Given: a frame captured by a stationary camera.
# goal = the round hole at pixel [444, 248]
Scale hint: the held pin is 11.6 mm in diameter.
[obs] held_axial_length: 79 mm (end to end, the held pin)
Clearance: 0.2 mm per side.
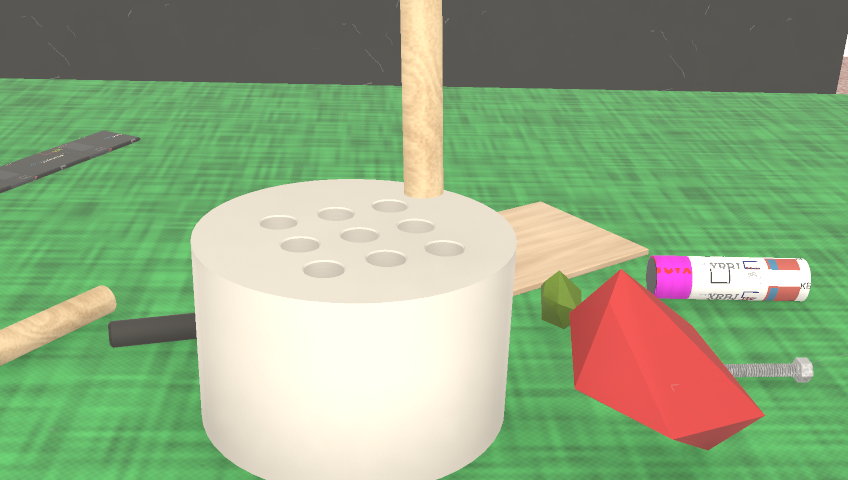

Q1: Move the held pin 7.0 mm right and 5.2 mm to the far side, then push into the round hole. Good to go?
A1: Not yet. Swing the held pin's rear end 3° right and 3° to the near side, pivoting on its tip. Then make that move, and guide it straight in.
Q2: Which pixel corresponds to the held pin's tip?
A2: x=423, y=192
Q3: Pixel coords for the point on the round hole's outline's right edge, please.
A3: x=464, y=248
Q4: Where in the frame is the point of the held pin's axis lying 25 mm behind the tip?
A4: x=422, y=108
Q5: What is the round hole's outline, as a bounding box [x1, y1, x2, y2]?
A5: [425, 240, 463, 255]
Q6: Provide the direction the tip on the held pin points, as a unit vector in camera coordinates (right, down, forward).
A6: [0.01, 0.94, 0.34]
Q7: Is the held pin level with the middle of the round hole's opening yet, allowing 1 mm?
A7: no
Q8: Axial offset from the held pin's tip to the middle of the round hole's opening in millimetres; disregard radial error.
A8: 19.7 mm
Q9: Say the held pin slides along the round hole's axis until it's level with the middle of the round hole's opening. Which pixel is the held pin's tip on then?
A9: x=421, y=254
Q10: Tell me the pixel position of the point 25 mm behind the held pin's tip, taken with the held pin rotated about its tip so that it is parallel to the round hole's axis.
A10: x=426, y=110
